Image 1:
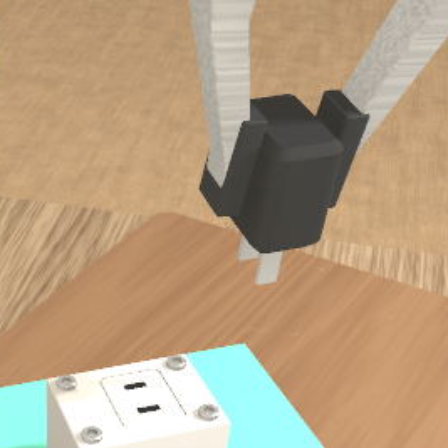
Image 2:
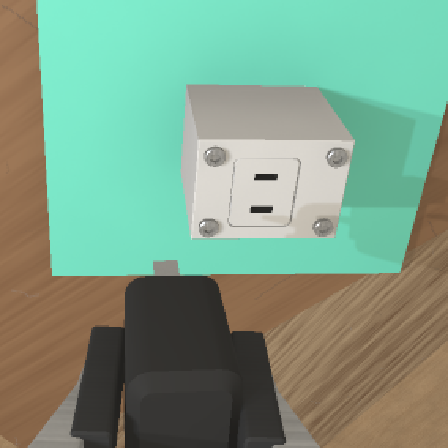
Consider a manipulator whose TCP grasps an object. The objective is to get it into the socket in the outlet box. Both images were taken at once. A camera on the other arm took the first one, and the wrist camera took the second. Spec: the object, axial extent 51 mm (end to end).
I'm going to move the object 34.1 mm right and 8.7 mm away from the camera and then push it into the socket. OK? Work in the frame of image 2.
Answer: No. Swing the object's back end 2° left and 5° away from the camera, pivoting on its tip. Then make that move, and push it straight in.
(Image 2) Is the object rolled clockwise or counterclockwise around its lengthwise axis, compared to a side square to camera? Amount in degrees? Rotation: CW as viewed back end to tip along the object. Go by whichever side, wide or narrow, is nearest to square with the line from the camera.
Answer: 8° clockwise
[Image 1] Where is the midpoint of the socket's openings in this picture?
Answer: [141, 397]
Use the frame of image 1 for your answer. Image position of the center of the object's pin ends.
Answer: [256, 270]
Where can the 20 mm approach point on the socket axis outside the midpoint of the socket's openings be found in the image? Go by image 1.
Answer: [145, 348]
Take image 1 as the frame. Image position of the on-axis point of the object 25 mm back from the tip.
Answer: [270, 201]
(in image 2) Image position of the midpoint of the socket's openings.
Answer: [263, 193]
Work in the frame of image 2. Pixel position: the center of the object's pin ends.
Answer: [164, 282]
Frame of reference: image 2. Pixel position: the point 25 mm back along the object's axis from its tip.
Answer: [172, 349]
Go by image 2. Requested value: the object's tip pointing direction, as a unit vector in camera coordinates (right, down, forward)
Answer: [-0.09, -0.37, 0.93]
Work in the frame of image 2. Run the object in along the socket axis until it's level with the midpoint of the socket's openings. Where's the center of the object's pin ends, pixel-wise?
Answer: [157, 193]
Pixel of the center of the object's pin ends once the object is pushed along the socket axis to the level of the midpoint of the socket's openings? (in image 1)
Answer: [239, 378]
